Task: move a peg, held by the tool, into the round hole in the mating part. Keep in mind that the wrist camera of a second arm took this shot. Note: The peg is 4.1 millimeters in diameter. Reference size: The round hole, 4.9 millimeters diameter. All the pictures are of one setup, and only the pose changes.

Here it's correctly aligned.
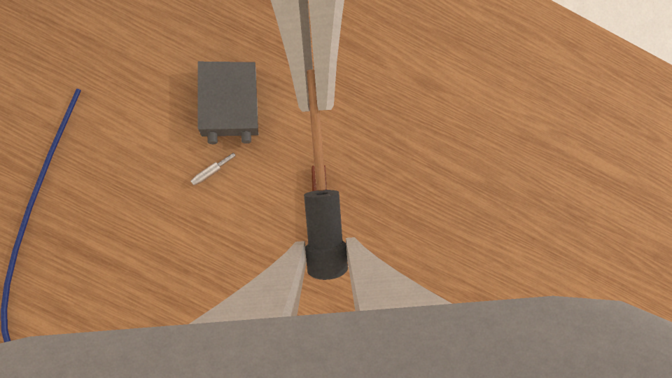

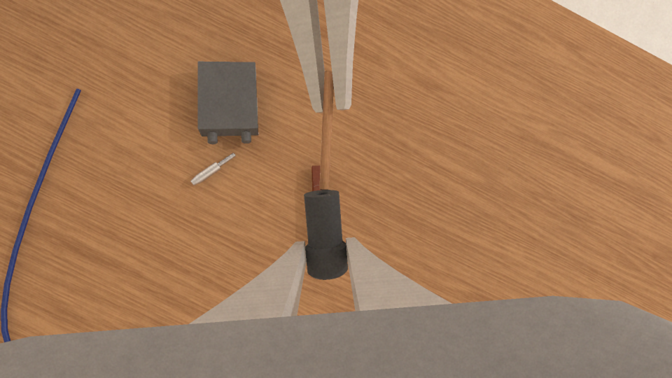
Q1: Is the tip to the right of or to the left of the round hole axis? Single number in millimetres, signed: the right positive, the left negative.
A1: 1

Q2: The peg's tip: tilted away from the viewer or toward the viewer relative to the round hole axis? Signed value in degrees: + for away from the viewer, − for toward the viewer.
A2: 3

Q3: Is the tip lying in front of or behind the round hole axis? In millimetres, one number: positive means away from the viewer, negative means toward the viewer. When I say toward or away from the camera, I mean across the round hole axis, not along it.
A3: 3

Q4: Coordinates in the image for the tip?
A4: (324, 189)

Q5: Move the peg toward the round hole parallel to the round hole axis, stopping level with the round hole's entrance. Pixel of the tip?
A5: (324, 191)

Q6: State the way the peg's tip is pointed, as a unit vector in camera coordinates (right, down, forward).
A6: [-0.05, 0.97, 0.23]

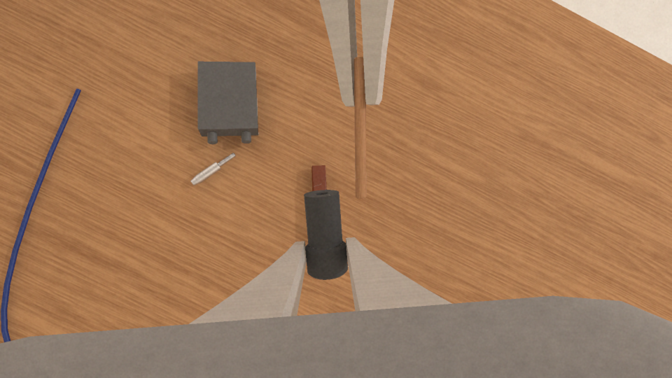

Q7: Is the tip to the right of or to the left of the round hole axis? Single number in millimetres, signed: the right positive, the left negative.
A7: 15

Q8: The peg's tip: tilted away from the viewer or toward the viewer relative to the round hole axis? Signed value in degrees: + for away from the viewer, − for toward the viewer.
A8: -2

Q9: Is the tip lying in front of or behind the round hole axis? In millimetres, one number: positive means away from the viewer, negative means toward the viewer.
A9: -23

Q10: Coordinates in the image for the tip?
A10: (360, 197)

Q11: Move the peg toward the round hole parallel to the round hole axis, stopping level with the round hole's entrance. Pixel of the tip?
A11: (361, 203)

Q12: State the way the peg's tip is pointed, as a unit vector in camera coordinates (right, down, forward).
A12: [0.02, 0.99, 0.16]

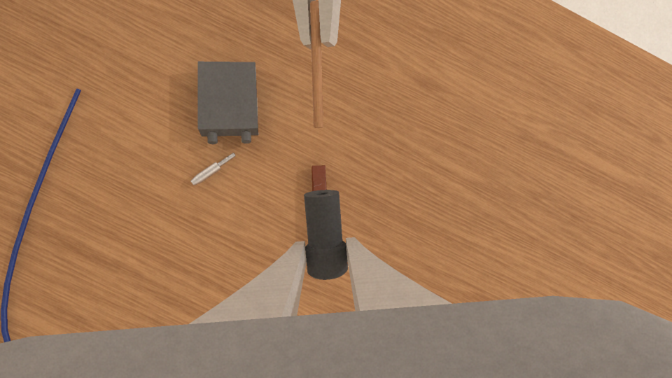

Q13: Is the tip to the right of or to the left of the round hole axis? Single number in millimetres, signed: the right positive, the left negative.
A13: 1

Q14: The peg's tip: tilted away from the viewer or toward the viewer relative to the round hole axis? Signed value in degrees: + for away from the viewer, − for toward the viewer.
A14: 1

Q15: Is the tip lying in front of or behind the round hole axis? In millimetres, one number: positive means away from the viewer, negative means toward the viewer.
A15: 3

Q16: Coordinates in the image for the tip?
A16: (318, 128)

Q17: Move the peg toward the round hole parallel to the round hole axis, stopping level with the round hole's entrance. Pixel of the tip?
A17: (323, 191)

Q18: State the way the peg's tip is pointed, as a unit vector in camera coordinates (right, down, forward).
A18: [0.02, 0.98, 0.20]

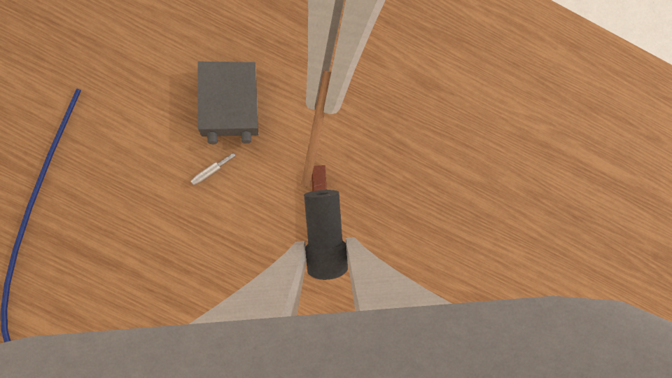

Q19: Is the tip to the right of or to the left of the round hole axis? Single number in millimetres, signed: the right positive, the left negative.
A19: -7

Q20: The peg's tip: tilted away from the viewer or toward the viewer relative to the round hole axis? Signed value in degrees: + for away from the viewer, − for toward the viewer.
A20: 9

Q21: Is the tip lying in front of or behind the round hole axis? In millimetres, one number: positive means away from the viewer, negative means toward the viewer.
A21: 6

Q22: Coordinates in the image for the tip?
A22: (304, 185)

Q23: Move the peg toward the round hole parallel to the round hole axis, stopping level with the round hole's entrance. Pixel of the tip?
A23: (305, 192)

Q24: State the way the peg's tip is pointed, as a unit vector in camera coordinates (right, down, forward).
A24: [-0.21, 0.92, 0.31]

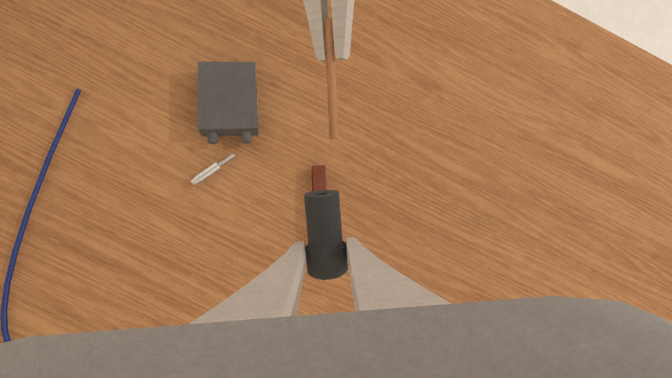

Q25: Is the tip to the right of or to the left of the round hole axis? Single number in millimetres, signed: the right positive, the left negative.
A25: 7

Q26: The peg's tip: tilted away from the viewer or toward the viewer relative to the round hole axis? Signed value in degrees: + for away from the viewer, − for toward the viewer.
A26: 2

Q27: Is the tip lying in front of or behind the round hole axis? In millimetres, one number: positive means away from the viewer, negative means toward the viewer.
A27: 9

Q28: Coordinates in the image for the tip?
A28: (333, 138)

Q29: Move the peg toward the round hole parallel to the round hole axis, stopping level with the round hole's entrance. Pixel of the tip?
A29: (337, 188)

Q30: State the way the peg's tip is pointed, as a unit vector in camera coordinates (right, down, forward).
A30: [0.04, 0.97, 0.22]

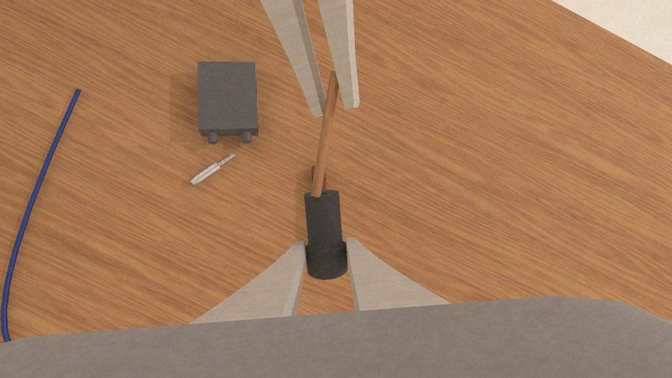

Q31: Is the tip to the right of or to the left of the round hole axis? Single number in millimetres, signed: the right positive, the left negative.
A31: -3

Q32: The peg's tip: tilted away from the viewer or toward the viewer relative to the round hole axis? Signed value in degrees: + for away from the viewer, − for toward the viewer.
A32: 4

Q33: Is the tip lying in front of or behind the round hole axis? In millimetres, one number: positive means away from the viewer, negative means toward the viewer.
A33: -7

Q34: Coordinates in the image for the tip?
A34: (315, 196)

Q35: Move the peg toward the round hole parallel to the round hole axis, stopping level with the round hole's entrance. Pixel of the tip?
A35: (315, 197)

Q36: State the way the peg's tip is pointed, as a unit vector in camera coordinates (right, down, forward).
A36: [-0.17, 0.96, 0.24]

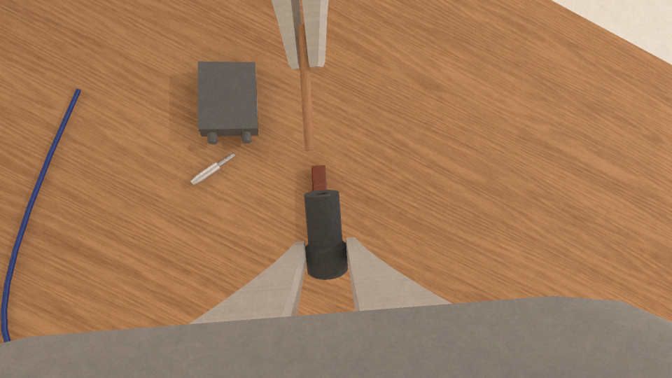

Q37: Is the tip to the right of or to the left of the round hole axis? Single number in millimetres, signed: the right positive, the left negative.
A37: -4

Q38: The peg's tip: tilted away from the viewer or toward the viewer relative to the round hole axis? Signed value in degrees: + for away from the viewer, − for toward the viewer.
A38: 2

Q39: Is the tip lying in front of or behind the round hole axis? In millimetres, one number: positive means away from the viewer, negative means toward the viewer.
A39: 1

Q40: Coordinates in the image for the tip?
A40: (309, 150)

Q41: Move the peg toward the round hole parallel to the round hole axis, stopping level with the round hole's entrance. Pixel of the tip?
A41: (313, 193)

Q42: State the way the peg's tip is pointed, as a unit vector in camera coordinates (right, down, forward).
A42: [0.04, 0.97, 0.23]
